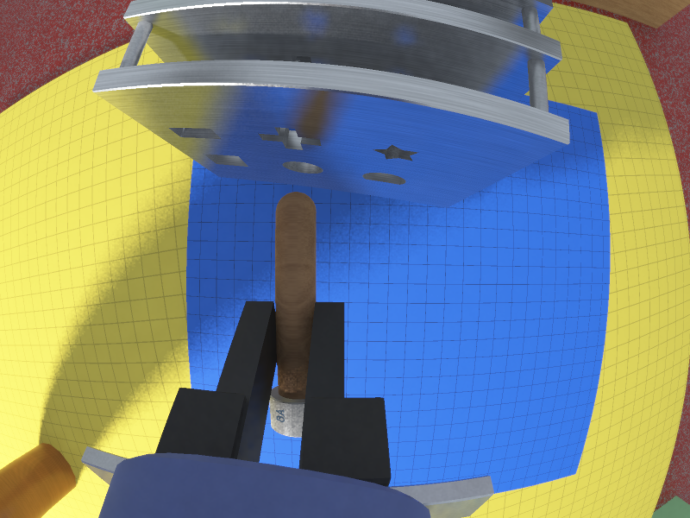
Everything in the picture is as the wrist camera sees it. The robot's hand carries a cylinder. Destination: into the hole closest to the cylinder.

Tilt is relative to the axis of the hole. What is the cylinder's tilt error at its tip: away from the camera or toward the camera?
The tip is off by 2° away from the camera.
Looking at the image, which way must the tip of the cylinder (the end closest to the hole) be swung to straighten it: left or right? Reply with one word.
right
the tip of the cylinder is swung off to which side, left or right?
left
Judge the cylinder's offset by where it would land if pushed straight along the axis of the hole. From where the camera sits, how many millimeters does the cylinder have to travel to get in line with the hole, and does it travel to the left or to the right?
0.9 mm, to the right
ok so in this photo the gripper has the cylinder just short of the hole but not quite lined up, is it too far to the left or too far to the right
too far to the left
